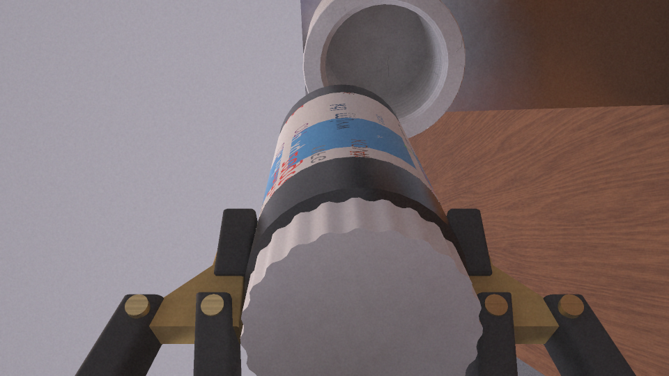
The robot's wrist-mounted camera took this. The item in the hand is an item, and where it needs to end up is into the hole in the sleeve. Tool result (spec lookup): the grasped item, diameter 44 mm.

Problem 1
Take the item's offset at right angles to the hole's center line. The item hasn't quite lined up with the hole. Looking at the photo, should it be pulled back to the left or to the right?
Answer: It should be pulled back to the right.
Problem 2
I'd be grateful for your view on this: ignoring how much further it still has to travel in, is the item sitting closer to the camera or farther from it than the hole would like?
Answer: farther
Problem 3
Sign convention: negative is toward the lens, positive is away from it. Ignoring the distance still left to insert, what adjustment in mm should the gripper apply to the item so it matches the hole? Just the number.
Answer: -17
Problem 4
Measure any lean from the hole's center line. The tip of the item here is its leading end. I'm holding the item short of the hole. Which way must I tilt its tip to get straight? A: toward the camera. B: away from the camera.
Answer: A
